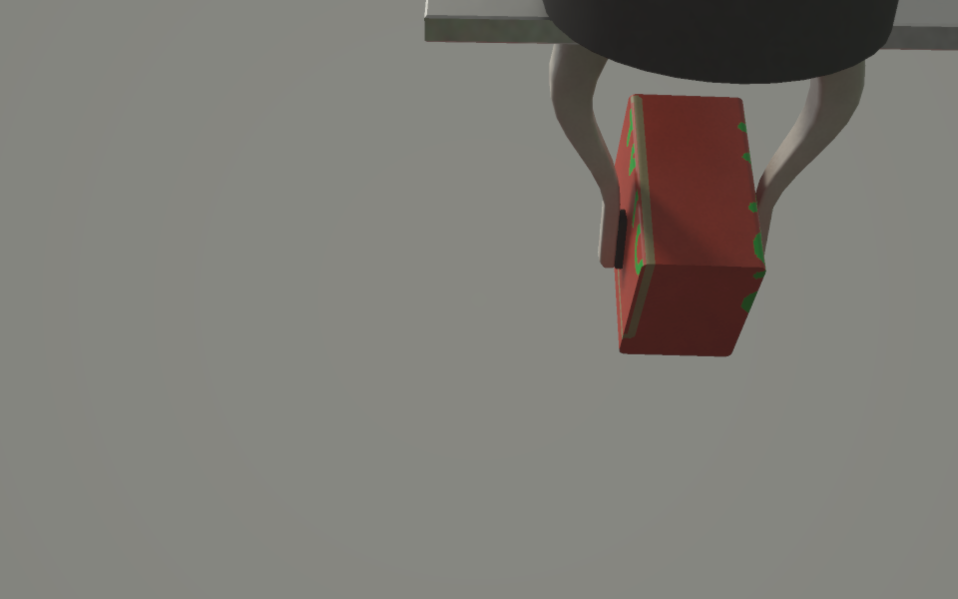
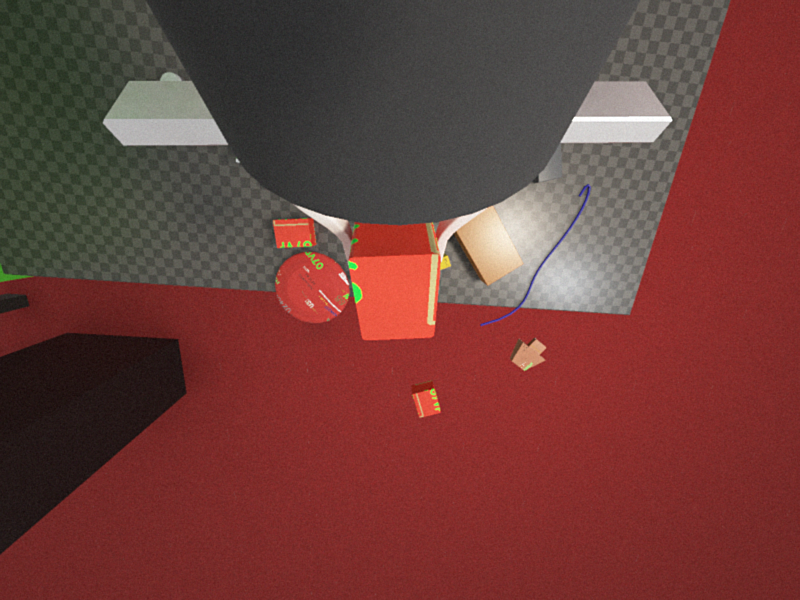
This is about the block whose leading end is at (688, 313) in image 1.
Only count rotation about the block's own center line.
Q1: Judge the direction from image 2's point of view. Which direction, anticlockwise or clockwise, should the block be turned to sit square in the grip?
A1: Clockwise

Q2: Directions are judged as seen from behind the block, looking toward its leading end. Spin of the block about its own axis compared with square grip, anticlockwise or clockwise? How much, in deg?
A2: 2° anticlockwise

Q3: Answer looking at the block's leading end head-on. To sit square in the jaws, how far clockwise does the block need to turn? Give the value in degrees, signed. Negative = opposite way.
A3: -2

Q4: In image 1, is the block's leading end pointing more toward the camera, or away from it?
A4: Toward
